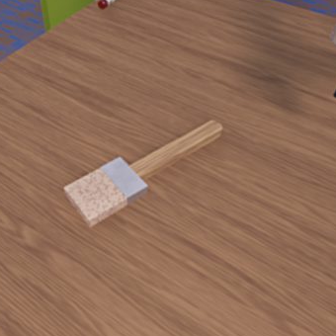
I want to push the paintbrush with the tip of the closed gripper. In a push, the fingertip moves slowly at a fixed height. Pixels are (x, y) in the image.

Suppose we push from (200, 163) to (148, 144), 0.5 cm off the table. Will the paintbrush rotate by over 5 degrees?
Yes
